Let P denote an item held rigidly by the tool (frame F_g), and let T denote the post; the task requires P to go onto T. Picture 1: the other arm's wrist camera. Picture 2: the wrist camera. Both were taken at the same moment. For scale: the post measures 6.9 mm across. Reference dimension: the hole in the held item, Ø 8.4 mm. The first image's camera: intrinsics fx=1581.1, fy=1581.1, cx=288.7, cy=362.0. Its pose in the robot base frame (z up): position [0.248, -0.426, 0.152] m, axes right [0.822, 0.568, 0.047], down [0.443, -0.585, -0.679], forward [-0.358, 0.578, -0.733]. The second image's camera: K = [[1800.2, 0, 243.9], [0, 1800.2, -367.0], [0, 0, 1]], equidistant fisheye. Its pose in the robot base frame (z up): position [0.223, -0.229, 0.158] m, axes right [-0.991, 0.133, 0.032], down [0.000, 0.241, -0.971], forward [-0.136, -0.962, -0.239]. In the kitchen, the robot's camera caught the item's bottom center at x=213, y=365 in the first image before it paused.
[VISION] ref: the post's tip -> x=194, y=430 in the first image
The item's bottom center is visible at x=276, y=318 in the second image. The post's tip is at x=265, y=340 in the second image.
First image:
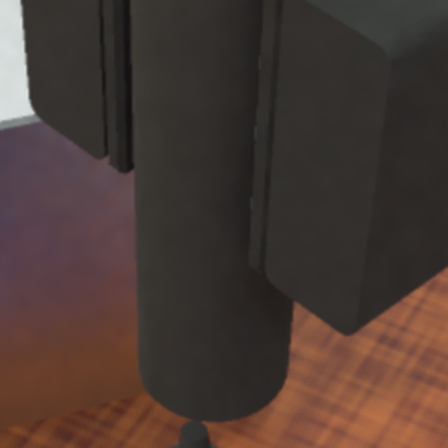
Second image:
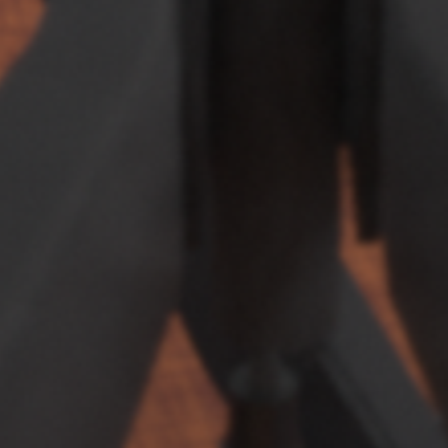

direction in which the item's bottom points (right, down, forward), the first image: [-0.06, 0.64, 0.76]
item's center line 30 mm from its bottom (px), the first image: x=224, y=53
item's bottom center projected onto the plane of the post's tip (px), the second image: x=274, y=359
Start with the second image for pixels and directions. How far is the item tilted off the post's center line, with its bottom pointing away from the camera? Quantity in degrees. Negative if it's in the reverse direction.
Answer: -1
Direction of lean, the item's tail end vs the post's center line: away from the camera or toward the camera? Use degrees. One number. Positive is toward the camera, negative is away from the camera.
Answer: -1
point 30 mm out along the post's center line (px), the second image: x=279, y=53
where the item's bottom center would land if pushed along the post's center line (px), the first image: x=212, y=405
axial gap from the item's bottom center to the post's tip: 4.6 mm
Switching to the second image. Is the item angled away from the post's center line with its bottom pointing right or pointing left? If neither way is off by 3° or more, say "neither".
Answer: neither
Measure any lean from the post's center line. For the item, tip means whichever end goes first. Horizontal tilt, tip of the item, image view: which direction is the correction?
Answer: Left
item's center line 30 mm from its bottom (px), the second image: x=276, y=15
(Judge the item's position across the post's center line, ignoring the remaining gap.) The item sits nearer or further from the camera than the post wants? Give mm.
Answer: Nearer, 2.8 mm.
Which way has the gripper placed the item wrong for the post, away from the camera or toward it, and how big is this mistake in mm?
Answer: Toward the camera, 2.8 mm.
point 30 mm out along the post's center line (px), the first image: x=195, y=123
